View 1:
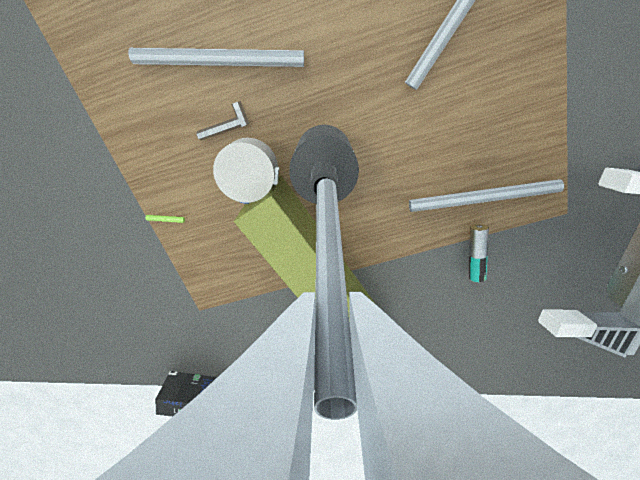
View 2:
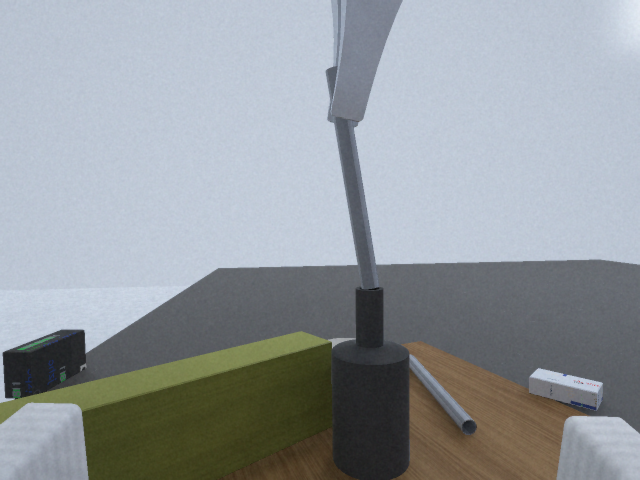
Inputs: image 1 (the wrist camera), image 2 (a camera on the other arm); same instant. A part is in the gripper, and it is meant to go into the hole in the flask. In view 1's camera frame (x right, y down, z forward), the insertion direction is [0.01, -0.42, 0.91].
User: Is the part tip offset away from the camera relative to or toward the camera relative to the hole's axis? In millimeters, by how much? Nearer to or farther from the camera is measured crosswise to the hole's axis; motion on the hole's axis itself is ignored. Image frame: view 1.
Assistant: Toward, 0.3 mm

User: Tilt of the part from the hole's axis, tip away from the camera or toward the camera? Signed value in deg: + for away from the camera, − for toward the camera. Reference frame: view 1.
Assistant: -9.1
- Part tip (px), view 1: (326, 187)
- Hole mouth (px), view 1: (324, 187)
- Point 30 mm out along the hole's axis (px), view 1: (324, 206)
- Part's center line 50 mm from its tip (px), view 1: (328, 241)
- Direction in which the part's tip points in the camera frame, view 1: [0.00, -0.56, 0.83]
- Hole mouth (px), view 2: (369, 288)
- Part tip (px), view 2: (370, 287)
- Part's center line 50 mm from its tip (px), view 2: (355, 196)
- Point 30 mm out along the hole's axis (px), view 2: (368, 234)
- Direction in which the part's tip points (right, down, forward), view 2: [0.17, 0.98, 0.08]
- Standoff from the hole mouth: 0.9 mm
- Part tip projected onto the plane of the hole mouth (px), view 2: (370, 288)
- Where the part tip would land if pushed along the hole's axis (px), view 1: (326, 187)
